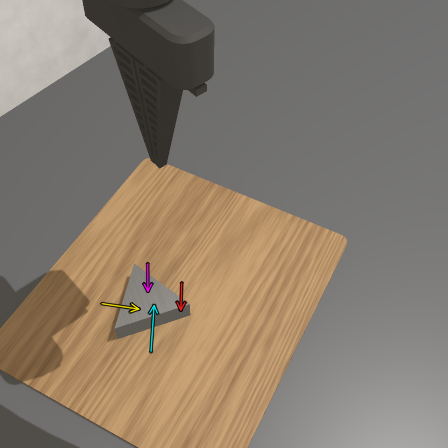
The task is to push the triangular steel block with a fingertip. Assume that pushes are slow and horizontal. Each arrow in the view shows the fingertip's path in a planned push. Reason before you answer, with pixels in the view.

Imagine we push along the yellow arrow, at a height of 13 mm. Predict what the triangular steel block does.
Center of mass: [147, 303]
Path: [101, 303] to [138, 309]
Looking along the push, its line passes 8 mm right of the center of mass.
Pushing on the right turns it counterclockwise.
Answer: It slides, and turns counterclockwise by about 25° (seen from above).
